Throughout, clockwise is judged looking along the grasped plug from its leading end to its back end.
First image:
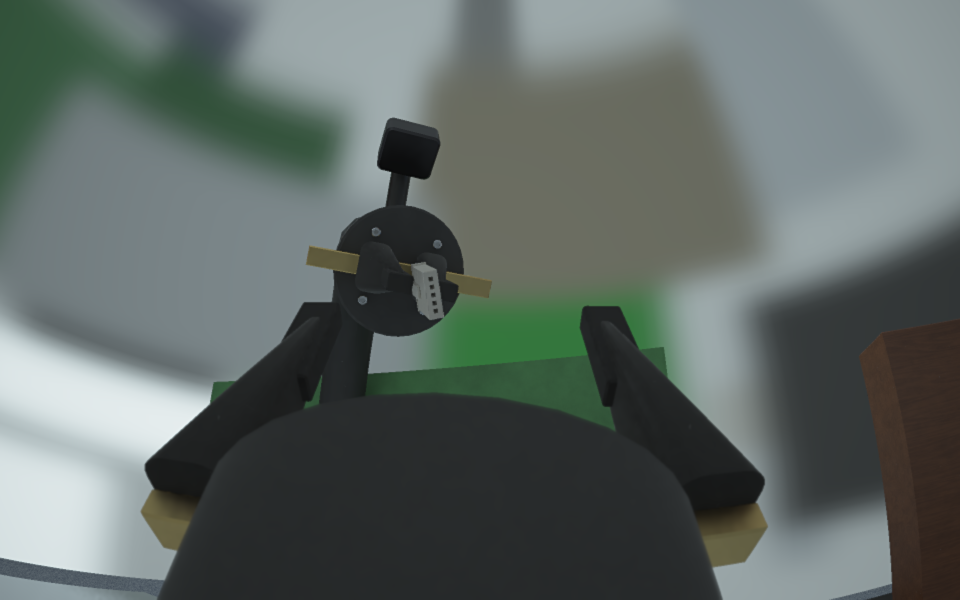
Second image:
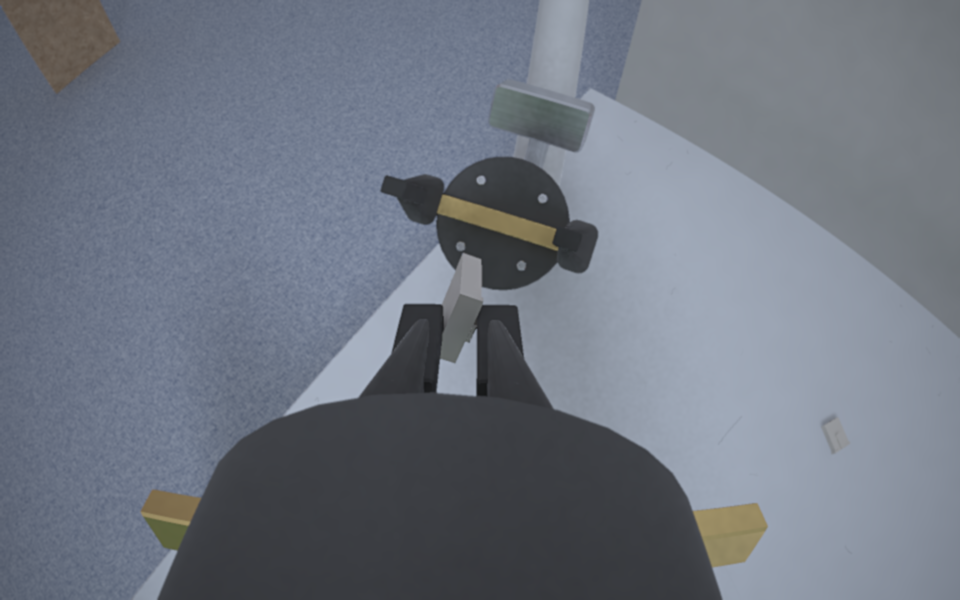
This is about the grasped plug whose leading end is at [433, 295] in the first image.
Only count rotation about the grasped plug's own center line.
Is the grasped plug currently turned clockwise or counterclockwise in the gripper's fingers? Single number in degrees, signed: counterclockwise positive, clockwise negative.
21
